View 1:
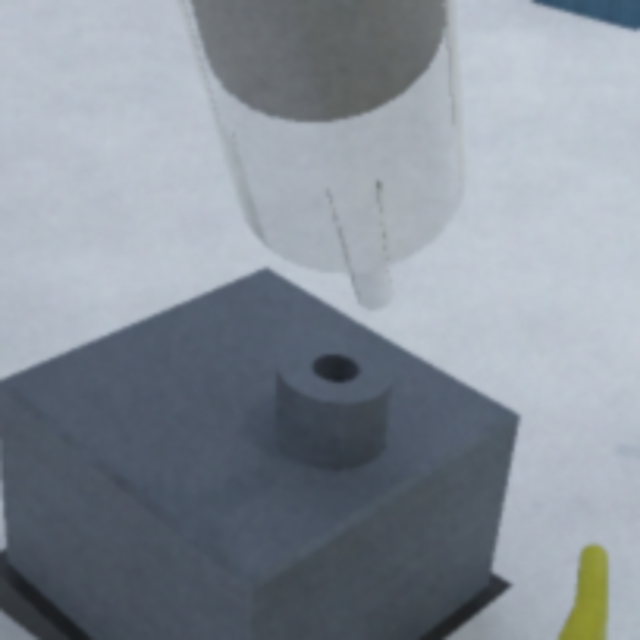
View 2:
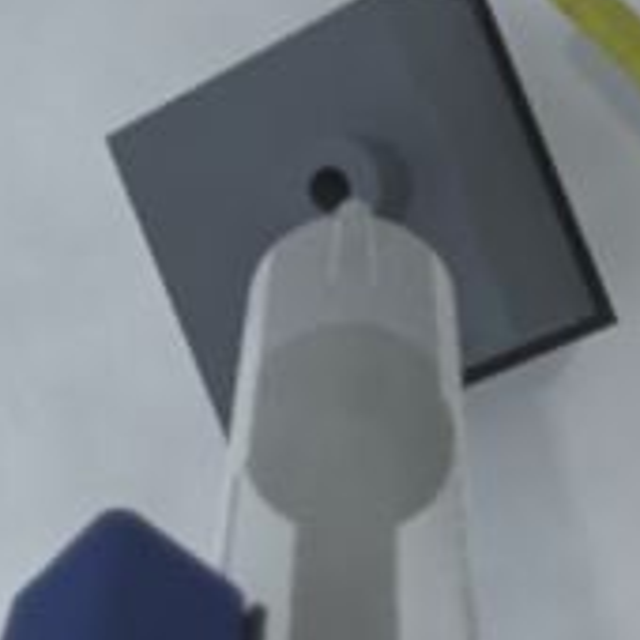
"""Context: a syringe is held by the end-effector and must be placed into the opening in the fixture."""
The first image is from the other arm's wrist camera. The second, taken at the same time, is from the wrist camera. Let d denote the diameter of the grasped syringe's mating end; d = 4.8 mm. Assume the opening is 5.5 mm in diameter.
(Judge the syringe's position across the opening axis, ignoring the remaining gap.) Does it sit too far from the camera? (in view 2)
No.
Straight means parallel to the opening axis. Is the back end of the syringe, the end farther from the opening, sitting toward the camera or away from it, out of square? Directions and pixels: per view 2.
Toward the camera
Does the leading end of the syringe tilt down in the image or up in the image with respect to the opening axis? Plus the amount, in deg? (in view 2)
Up, 24°
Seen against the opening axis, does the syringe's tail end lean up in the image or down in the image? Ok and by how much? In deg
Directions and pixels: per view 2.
Down, 24°
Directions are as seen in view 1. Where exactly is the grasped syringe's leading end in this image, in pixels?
(374, 293)
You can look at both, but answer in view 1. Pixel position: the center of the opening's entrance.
(335, 368)
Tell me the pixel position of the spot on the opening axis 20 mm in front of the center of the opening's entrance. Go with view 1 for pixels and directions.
(353, 213)
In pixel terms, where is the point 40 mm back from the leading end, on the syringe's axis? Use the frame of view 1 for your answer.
(326, 42)
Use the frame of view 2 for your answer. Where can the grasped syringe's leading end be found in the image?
(354, 215)
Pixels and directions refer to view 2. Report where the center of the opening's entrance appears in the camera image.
(329, 189)
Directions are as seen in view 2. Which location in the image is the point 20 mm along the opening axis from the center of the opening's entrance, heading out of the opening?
(249, 193)
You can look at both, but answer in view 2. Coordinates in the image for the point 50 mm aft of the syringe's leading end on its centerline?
(347, 459)
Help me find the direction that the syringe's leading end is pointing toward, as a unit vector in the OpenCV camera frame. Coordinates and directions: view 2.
[0.00, -0.53, 0.85]
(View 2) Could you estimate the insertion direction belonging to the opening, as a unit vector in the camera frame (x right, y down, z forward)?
[0.42, -0.16, 0.90]
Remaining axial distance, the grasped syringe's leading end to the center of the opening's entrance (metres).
0.017 m
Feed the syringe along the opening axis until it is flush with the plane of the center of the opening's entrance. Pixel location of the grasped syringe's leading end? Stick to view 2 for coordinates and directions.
(417, 209)
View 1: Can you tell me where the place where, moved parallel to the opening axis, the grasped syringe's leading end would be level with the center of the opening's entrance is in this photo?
(358, 431)
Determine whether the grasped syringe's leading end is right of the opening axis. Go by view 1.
Yes
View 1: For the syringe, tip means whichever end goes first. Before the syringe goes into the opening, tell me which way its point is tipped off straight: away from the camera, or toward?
Away
